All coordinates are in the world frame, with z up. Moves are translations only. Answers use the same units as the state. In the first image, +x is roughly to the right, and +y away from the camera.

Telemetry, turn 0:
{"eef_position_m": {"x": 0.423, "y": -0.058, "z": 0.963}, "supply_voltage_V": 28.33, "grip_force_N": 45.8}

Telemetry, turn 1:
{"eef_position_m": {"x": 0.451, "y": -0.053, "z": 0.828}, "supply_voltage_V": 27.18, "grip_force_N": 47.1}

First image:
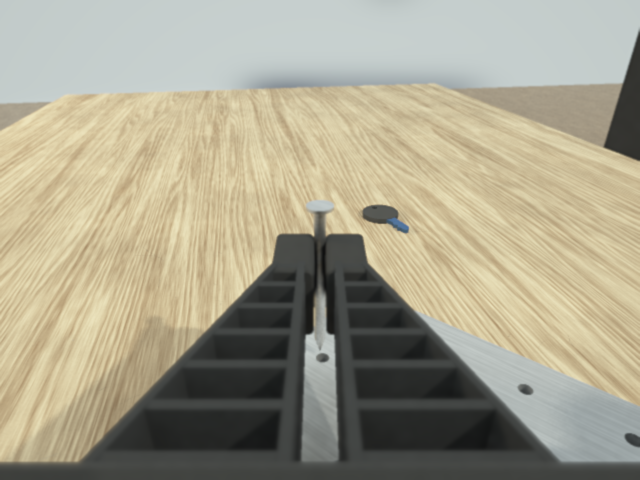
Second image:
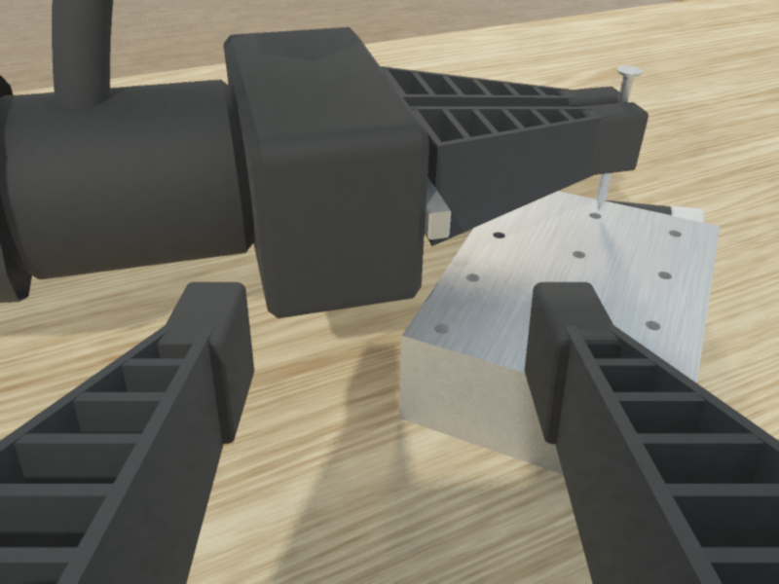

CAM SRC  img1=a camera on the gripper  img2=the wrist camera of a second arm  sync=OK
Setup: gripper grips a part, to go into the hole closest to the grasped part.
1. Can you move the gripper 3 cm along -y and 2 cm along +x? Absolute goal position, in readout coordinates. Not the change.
{"x": 0.471, "y": -0.083, "z": 0.828}

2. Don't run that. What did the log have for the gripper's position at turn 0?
{"x": 0.423, "y": -0.058, "z": 0.963}

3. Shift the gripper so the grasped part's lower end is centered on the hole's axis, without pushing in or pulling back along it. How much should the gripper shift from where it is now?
{"x": 0.001, "y": -0.001, "z": 0.000}

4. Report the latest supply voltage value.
27.18 V
